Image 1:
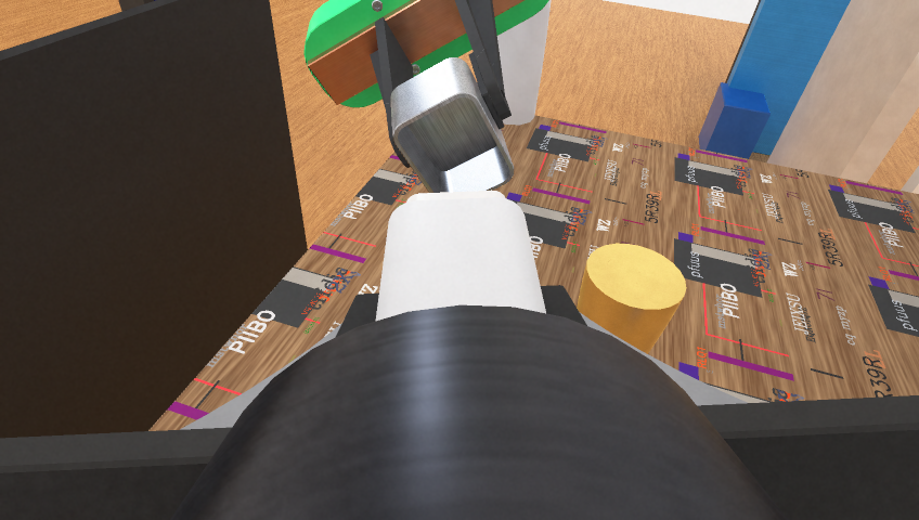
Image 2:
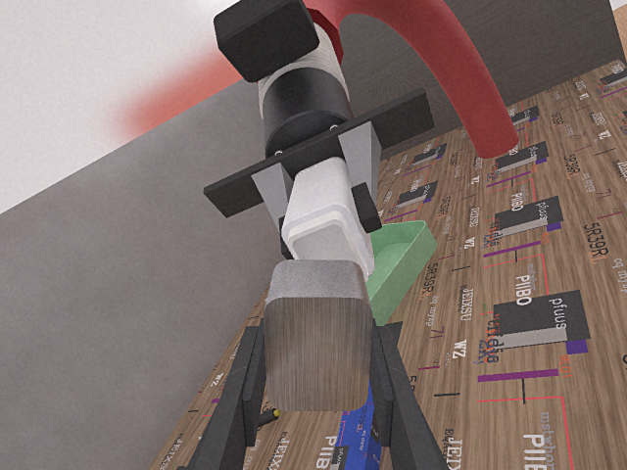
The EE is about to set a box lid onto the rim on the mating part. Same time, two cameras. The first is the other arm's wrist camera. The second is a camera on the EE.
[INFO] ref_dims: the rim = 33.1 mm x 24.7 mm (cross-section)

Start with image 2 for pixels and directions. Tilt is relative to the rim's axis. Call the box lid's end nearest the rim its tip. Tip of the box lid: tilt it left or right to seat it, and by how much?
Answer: Right by 2°
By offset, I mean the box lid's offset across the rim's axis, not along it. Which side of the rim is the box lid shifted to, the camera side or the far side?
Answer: The camera side, 4.4 mm.
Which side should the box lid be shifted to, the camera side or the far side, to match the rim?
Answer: The far side, 4.4 mm.
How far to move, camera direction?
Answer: 4.4 mm away from the camera.
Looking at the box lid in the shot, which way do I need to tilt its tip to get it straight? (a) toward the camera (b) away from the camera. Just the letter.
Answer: a
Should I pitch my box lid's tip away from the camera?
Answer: No.
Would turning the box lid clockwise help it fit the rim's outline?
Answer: No.
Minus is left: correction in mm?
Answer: 3.1 mm
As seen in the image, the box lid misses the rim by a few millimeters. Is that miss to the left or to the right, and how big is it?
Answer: To the left, 3.1 mm
